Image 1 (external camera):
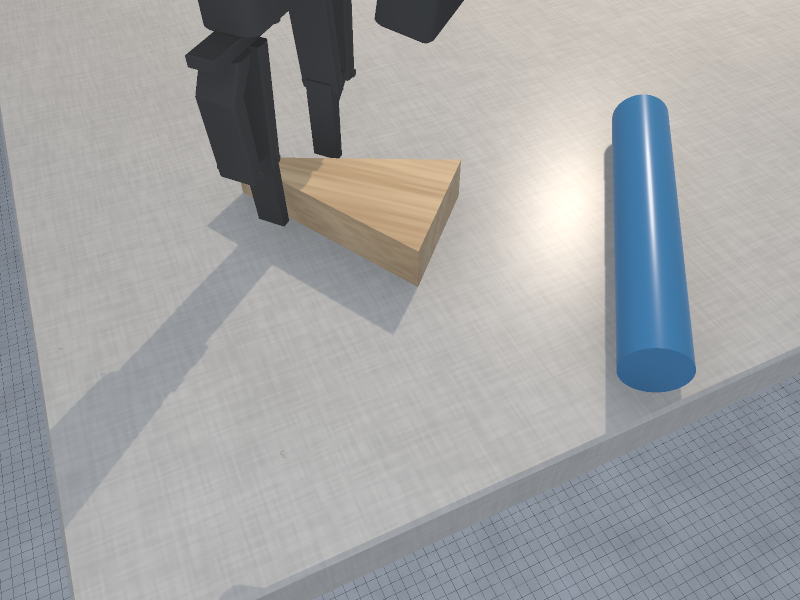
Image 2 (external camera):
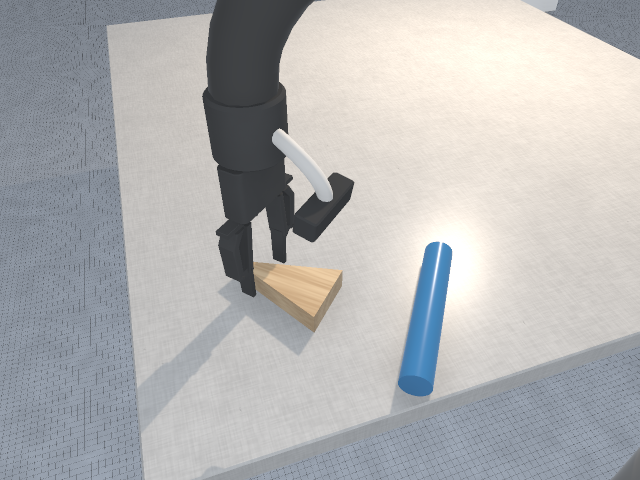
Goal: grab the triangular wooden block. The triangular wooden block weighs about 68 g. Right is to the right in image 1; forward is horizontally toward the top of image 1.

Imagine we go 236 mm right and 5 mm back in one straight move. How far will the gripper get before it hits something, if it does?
About 21 mm
